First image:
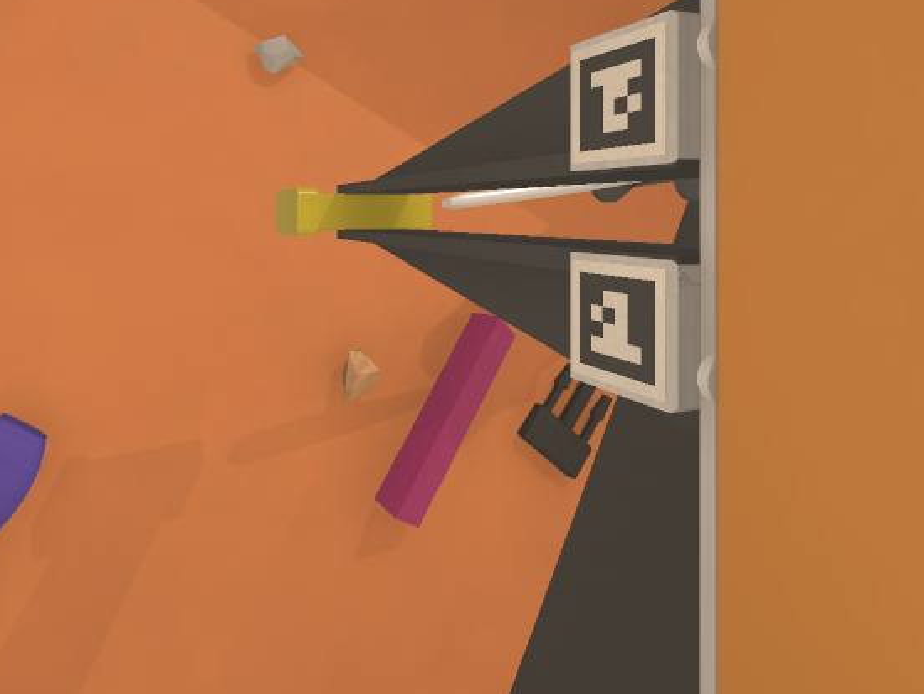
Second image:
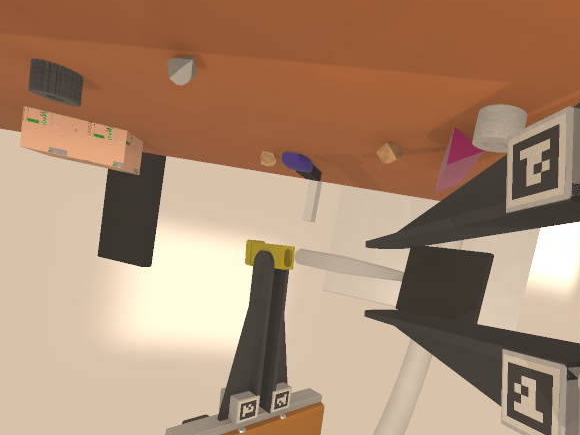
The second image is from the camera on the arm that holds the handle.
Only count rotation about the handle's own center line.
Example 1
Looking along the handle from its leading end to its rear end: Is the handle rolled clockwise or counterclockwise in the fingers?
Counterclockwise
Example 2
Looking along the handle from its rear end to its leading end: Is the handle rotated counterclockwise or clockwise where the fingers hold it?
Clockwise
